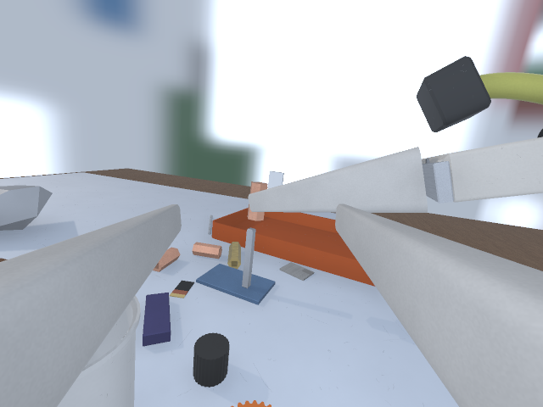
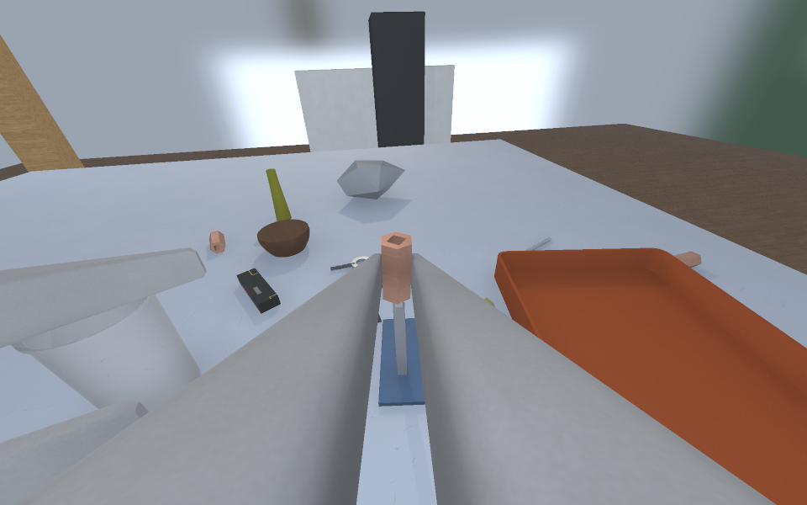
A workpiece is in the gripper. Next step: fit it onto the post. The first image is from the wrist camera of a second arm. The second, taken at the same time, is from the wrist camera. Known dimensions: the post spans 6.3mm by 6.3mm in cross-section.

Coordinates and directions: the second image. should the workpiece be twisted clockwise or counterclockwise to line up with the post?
counterclockwise

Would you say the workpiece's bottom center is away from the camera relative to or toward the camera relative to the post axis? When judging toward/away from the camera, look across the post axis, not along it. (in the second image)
toward

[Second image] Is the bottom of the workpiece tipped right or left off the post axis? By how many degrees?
left, 3°

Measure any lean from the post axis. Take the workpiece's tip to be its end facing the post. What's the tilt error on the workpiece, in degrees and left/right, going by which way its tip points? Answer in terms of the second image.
3° left
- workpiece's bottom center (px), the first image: (255, 218)
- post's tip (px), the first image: (251, 228)
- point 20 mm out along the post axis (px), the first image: (253, 207)
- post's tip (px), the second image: (398, 304)
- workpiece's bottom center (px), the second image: (396, 294)
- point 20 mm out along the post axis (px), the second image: (397, 275)
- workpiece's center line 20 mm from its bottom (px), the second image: (396, 262)
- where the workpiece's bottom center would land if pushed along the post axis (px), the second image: (397, 309)
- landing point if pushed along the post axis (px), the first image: (254, 229)
